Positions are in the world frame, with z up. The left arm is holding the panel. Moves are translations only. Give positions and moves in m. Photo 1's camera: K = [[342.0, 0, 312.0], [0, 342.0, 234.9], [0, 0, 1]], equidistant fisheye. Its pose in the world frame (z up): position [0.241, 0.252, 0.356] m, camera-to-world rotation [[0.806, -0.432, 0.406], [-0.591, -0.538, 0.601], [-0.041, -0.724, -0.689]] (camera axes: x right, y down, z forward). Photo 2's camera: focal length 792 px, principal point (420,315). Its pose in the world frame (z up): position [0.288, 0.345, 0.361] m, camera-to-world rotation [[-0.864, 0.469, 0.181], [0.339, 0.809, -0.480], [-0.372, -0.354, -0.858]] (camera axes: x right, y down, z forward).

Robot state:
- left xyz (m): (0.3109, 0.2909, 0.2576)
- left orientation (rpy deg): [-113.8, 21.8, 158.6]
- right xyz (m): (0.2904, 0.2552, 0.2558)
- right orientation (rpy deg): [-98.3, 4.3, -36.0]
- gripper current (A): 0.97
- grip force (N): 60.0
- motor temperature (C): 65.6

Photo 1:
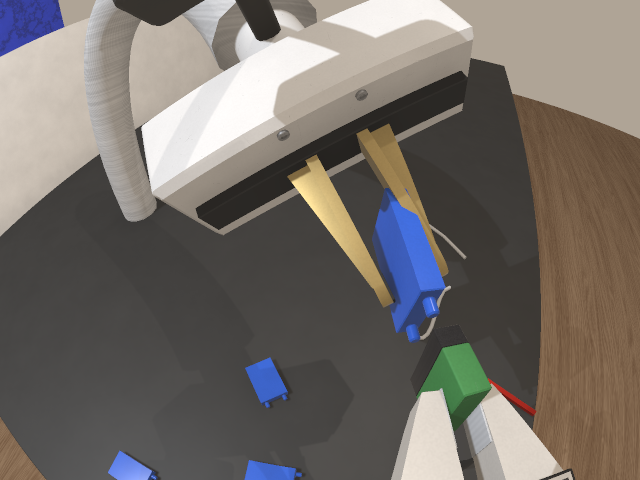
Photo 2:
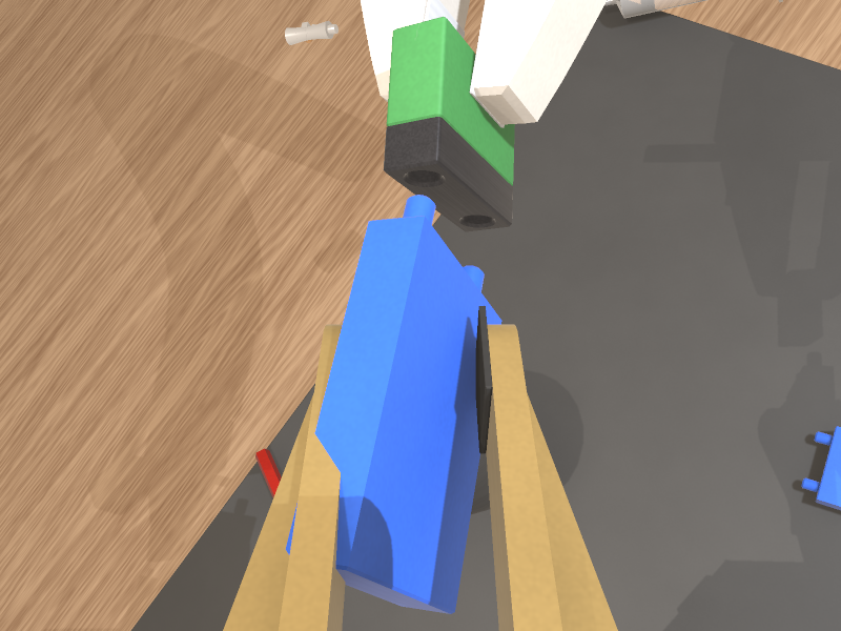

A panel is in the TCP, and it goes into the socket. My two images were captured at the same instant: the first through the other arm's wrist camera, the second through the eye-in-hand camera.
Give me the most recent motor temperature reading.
65.6 C
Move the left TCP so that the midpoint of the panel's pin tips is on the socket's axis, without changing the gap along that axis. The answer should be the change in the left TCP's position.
(0.0009, -0.0011, -0.0043)
